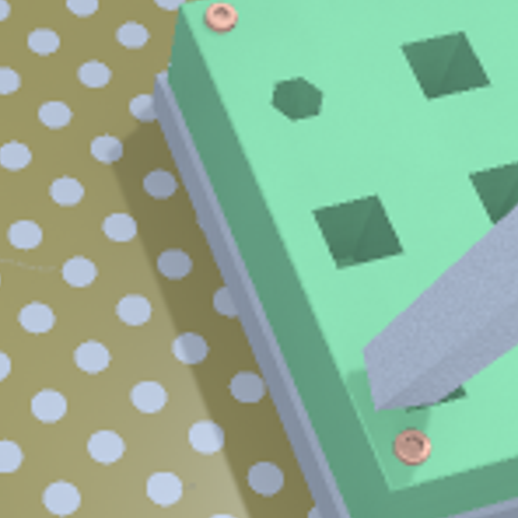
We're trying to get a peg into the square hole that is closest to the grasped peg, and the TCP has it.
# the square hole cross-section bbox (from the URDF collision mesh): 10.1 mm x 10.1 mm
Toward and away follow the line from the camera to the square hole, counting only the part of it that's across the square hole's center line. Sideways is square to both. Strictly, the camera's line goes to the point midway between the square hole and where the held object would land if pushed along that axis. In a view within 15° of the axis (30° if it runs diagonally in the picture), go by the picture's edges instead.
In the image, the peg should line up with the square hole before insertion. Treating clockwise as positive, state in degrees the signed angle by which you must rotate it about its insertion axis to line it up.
-7.0°

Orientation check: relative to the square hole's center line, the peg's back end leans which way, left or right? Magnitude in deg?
Right, 9.9°

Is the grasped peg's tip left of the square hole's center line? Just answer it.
Yes

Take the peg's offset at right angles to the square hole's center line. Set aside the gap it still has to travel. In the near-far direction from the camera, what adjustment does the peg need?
Move it farther from the camera.

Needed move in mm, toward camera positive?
-4 mm

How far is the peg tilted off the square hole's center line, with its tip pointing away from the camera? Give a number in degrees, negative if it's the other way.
7.7

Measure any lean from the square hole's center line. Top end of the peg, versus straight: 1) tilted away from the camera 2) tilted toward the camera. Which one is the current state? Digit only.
2

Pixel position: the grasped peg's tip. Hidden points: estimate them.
(399, 376)

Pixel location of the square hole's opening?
(424, 376)

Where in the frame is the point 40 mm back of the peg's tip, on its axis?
(507, 287)

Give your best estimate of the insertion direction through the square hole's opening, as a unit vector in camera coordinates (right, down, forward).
[-0.05, 0.42, 0.91]

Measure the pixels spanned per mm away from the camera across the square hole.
5.6

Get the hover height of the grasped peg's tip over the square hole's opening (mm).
3 mm

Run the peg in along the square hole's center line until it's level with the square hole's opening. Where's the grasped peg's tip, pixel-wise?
(394, 384)
